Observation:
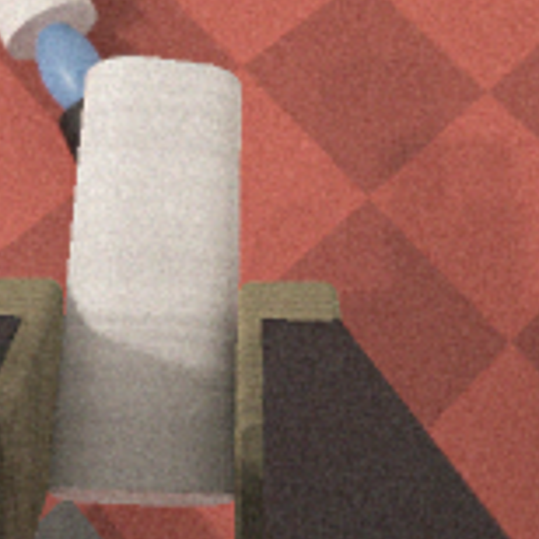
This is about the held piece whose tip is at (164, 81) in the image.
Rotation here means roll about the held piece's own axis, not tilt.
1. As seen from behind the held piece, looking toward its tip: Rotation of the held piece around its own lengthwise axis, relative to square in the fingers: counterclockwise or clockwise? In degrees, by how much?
12° clockwise

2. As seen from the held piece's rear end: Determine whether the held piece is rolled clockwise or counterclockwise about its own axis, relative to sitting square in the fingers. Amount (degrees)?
12° clockwise
